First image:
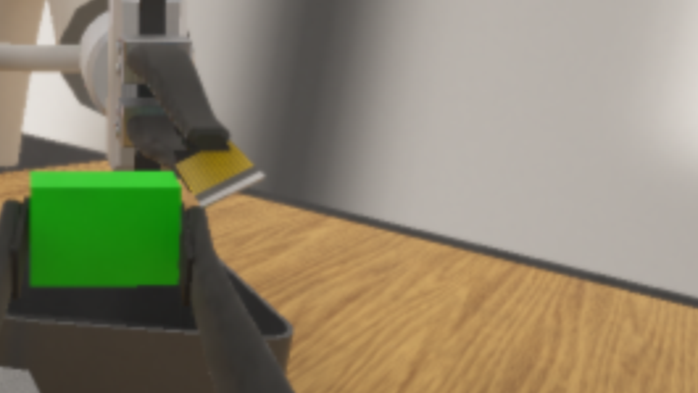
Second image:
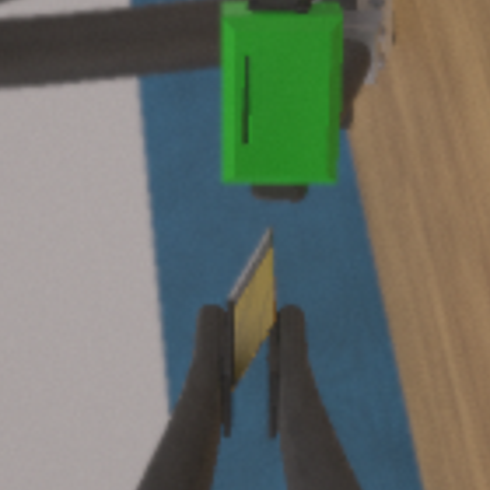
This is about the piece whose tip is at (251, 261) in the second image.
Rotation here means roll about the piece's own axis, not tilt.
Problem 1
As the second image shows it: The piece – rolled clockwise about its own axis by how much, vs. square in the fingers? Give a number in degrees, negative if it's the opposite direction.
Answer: 28
